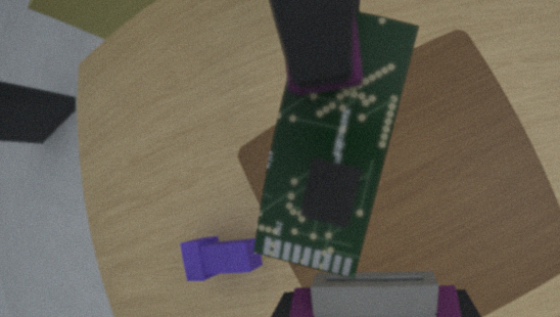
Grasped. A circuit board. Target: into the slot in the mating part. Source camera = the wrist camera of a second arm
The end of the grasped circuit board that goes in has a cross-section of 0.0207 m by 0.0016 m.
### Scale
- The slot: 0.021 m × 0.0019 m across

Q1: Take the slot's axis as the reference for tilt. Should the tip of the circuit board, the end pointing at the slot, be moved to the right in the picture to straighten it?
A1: Yes
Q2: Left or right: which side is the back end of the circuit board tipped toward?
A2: Right
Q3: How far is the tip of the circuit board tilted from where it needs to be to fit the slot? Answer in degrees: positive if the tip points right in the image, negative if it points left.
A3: -15°
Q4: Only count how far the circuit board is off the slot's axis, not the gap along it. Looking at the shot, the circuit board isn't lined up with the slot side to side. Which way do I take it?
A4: Right
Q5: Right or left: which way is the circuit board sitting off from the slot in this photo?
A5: left
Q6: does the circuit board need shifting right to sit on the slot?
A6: yes
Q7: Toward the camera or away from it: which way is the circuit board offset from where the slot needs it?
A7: Toward
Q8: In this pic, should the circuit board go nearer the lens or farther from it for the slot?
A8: Farther
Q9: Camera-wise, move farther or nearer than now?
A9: Farther
